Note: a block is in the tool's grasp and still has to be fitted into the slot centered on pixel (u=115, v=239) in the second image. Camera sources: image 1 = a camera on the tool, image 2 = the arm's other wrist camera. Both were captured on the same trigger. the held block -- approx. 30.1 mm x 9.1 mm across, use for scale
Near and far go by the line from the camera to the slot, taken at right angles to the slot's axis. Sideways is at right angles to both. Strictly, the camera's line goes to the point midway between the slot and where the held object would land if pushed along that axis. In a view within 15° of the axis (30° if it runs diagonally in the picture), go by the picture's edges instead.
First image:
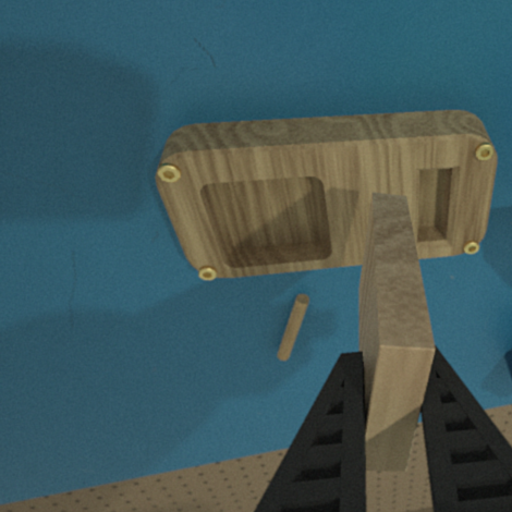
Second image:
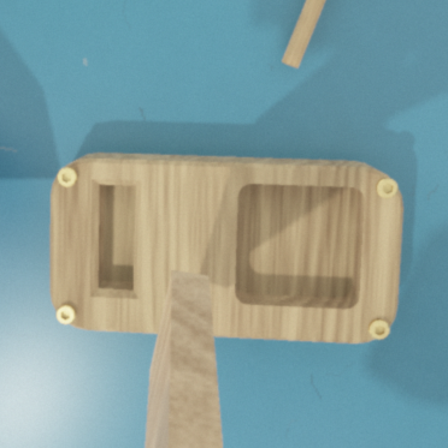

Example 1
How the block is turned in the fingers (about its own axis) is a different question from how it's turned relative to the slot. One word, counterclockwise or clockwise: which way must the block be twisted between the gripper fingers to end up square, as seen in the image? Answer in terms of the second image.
counterclockwise

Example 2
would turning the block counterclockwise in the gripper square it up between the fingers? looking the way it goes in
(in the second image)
yes

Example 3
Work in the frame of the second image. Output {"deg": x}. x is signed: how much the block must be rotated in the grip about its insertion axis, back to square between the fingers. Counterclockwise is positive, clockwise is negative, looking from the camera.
{"deg": 11}

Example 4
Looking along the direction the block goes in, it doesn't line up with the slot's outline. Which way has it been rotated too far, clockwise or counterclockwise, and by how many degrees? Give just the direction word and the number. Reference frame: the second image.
clockwise 10

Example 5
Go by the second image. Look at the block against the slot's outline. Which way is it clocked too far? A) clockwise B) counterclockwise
A

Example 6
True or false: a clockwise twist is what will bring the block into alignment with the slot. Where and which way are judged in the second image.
False

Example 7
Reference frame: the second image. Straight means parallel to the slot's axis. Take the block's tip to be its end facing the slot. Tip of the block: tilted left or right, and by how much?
Left by 8°

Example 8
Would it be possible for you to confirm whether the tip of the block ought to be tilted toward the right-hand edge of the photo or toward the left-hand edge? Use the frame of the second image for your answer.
It ought to be tilted toward the right-hand edge.

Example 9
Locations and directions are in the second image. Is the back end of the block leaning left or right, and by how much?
Right, 8°

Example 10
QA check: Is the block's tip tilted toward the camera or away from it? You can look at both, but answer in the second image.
The tip is tilted 13° toward the camera.

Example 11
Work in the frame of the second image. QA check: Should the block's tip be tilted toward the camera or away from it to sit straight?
The tip should be tilted 13° away from the camera.

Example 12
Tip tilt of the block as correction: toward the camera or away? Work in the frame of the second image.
As correction, the tip should be tilted 13° away from the camera.

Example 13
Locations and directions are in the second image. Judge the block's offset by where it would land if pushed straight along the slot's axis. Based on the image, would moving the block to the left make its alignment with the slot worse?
No

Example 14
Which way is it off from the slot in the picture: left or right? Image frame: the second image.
Right

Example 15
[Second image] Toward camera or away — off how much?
6.2 mm away from the camera.

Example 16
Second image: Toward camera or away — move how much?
6.2 mm toward the camera.
